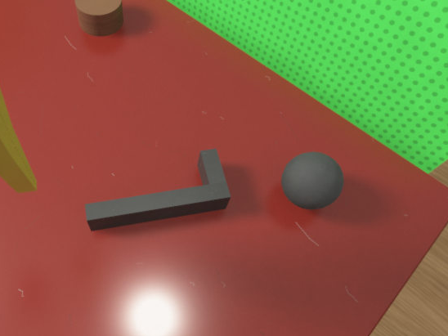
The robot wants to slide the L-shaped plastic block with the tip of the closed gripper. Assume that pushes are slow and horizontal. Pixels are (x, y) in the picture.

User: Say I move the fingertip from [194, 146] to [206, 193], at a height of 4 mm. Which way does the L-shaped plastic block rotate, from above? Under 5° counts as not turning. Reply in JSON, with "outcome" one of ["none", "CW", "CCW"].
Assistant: {"outcome": "CW"}
